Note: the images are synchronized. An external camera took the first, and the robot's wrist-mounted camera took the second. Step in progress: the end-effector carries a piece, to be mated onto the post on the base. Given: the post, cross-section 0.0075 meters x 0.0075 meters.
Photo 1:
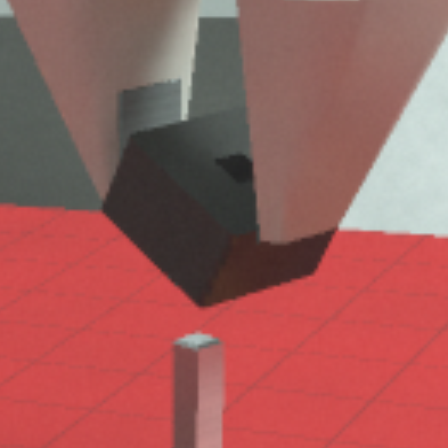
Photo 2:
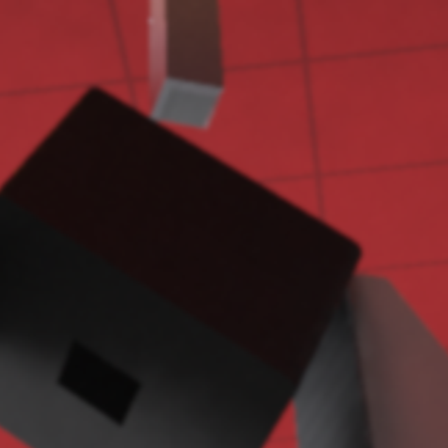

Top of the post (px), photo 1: [198, 338]
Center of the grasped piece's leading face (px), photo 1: [207, 241]
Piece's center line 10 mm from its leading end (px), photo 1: [224, 203]
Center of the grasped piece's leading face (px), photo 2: [181, 257]
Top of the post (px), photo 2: [187, 108]
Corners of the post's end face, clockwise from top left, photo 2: [170, 88], [216, 97], [203, 128], [158, 120]
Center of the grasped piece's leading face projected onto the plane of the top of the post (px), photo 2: [178, 116]
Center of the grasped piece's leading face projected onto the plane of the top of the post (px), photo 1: [206, 337]
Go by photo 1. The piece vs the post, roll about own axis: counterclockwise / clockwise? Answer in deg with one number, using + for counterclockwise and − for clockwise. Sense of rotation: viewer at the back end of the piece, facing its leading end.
0
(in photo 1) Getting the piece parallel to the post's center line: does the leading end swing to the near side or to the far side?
Near side
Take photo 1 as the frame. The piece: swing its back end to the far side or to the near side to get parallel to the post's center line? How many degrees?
21° to the far side
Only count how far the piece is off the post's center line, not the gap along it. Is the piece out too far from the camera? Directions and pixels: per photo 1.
Yes
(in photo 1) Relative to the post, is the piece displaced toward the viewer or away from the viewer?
Away from the viewer
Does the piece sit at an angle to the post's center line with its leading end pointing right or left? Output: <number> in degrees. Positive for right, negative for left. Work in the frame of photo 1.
-19
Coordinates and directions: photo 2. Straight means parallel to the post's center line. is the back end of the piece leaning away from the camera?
no
